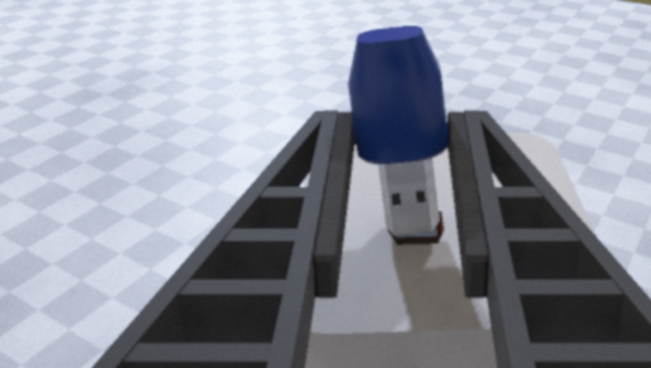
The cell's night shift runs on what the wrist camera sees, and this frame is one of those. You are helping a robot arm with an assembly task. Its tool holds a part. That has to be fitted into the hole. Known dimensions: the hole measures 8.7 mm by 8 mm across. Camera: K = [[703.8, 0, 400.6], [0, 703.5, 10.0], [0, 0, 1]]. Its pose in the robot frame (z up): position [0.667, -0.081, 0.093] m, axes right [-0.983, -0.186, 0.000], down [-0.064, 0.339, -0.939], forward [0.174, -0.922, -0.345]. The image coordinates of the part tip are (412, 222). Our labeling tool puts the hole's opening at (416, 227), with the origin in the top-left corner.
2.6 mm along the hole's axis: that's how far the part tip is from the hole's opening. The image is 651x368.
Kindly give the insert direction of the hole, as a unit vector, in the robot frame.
[0.00, 0.00, -1.00]
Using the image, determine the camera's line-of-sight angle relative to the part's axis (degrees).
63 degrees
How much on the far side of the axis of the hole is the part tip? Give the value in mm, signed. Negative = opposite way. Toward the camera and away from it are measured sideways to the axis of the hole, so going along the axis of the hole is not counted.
-2.2
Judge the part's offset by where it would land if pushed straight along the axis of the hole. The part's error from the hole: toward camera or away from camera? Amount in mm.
Toward camera, 2.2 mm.
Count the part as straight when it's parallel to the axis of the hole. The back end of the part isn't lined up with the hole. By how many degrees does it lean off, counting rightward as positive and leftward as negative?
-7°
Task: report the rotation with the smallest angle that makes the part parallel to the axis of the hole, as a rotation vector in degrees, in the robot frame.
[-8, -8, 0]
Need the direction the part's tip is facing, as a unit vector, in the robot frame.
[-0.14, 0.14, -0.98]
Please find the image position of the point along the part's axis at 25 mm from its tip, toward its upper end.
(393, 61)
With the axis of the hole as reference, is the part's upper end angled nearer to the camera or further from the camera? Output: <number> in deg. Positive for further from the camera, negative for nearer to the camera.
+9
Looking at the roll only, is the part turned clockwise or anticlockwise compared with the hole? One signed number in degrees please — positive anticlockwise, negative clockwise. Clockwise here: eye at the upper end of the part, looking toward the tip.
-2
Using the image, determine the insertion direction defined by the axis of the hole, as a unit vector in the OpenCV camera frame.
[0.00, 0.94, 0.34]
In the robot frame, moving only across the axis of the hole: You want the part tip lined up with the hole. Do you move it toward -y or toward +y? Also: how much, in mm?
-y, 2.3 mm
